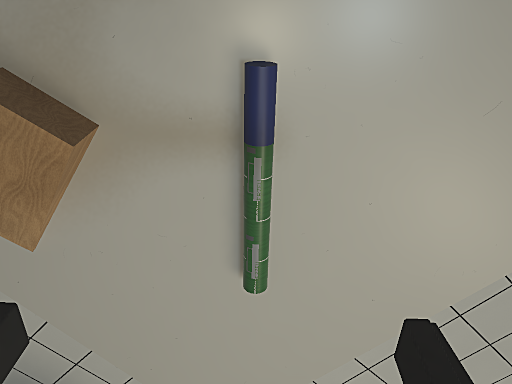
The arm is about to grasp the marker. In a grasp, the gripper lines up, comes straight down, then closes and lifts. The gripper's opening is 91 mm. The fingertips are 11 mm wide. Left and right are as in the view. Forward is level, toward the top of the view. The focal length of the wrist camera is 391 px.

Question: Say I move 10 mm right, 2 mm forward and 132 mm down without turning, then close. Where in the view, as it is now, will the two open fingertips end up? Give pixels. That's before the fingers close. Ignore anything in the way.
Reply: (175, 135) and (344, 141)

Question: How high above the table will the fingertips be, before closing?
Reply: 6 mm

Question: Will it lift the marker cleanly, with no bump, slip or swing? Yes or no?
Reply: Yes

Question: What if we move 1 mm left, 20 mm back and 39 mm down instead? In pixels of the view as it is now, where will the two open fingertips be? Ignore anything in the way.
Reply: (98, 280) and (353, 290)

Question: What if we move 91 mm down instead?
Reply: (135, 169) and (337, 176)

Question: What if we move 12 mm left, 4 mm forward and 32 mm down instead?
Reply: (38, 234) and (329, 246)

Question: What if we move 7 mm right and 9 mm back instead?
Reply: (62, 349) and (420, 363)
